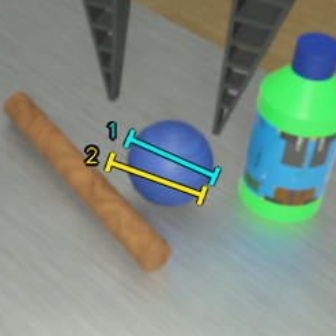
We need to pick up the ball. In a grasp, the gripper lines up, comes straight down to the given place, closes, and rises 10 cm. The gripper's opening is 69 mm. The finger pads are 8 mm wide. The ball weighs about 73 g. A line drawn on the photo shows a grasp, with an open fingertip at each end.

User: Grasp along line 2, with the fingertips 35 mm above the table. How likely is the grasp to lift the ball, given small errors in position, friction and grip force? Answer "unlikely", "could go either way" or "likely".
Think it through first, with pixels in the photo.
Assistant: Open fingertips: (110, 162) and (202, 195)
Way in: clear.
The fingers overlap it by 18 mm from their tips.
They meet a corner or a slope.
That's too steep for friction to hold.
Answer: unlikely
